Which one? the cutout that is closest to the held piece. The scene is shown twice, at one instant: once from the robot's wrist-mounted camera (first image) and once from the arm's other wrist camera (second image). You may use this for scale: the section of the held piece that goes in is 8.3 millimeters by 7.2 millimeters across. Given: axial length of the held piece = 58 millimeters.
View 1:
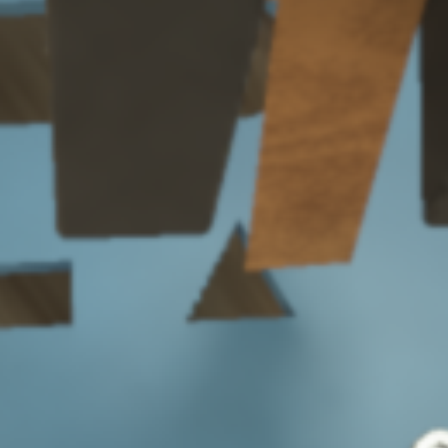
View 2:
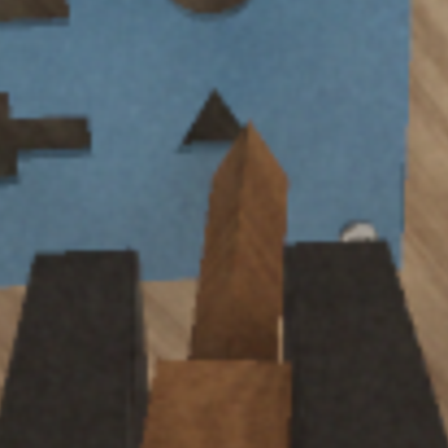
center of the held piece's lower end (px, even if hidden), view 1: (296, 238)
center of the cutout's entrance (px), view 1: (239, 286)
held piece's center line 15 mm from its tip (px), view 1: (315, 139)
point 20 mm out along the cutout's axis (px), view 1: (280, 163)
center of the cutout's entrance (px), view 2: (216, 130)
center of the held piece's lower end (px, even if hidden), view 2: (250, 155)
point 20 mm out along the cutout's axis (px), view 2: (220, 232)
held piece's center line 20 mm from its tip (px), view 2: (239, 265)
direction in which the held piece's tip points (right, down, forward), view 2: [0.08, -0.52, 0.85]
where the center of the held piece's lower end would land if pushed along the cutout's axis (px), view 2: (247, 123)
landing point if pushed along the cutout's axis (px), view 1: (281, 276)
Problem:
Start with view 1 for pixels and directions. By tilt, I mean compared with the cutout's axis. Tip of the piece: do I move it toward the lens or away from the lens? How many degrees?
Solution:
Toward the lens, 2°
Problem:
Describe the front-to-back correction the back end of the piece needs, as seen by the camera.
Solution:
Leaning away from the camera
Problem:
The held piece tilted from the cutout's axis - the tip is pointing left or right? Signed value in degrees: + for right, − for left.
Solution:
+5
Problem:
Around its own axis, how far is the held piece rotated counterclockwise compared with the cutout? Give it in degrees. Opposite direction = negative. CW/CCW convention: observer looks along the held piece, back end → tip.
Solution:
0
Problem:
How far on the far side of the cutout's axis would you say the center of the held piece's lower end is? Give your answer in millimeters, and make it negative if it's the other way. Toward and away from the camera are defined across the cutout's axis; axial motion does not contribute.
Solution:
+1.9
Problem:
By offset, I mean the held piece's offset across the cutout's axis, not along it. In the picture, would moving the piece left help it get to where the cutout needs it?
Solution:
Yes
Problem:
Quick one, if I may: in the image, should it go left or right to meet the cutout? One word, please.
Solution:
left
